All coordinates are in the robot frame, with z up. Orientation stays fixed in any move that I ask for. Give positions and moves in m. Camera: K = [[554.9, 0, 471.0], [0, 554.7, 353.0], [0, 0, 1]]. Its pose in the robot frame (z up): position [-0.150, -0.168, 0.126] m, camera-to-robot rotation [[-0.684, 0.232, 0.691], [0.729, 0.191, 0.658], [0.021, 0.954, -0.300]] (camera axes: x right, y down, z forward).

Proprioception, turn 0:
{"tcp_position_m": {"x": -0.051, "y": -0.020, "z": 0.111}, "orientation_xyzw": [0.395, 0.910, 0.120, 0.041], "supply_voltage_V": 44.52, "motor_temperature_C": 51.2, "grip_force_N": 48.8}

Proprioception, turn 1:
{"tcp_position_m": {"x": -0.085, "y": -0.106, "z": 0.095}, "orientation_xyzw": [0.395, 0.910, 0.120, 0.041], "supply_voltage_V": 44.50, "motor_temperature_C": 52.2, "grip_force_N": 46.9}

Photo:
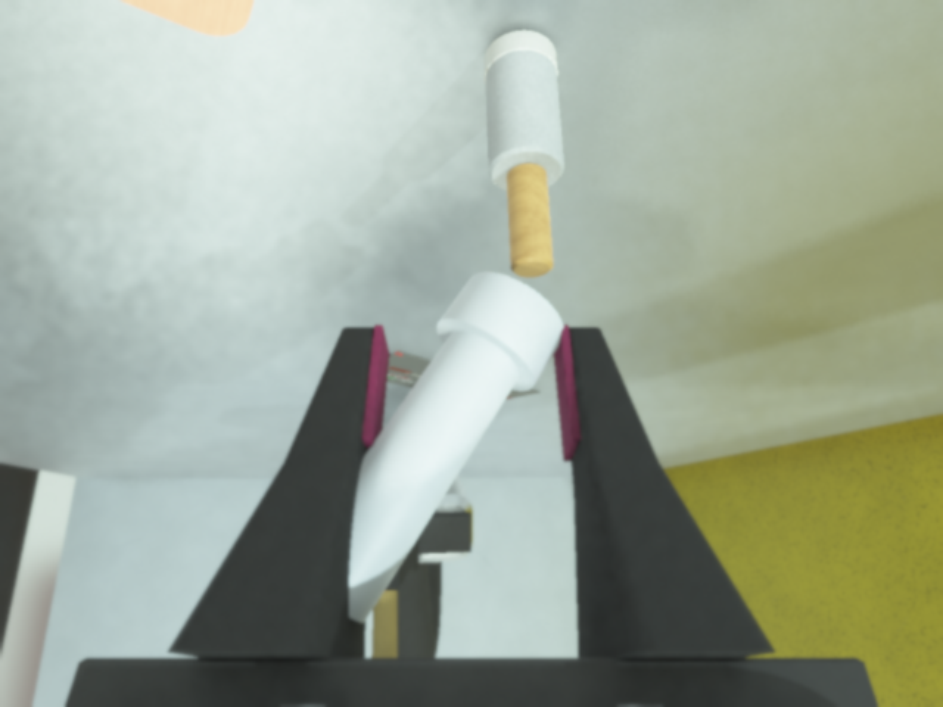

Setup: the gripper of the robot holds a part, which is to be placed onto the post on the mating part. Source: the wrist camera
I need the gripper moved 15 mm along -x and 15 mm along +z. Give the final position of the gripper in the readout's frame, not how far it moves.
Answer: {"x": -0.100, "y": -0.106, "z": 0.110}
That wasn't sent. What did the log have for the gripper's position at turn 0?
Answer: {"x": -0.051, "y": -0.020, "z": 0.111}
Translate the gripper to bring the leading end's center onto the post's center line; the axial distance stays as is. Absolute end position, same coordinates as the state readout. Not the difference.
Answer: {"x": -0.090, "y": -0.107, "z": 0.095}
